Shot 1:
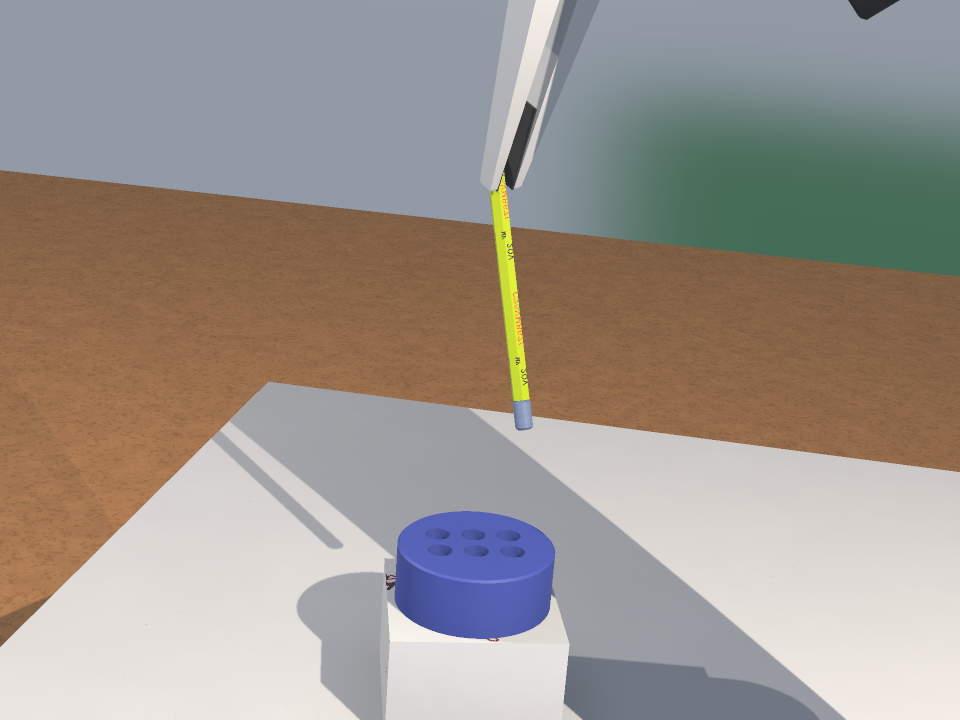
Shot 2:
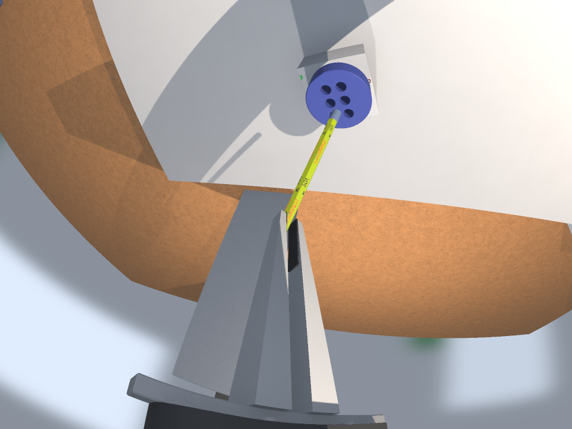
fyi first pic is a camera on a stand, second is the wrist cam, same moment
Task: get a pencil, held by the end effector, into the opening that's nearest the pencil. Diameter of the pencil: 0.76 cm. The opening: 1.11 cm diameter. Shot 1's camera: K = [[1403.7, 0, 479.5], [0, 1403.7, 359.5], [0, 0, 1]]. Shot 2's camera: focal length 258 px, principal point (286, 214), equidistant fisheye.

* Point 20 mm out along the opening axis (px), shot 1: (516, 510)
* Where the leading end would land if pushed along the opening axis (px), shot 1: (513, 551)

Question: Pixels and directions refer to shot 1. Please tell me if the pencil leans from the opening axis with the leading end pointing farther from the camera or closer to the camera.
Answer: Closer

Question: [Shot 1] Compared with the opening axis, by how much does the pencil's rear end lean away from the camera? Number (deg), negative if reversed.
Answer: 15
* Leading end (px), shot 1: (524, 429)
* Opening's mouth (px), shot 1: (512, 551)
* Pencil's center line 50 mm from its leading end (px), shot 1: (511, 313)
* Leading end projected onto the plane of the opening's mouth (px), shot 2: (340, 86)

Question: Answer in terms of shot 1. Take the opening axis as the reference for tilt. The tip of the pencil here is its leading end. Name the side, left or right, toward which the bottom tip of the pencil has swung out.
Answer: right
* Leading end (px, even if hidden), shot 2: (337, 111)
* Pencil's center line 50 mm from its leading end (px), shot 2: (316, 155)
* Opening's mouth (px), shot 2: (340, 86)
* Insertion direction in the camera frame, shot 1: [-0.07, 0.95, 0.32]

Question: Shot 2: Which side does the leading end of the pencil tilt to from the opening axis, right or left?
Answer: Right
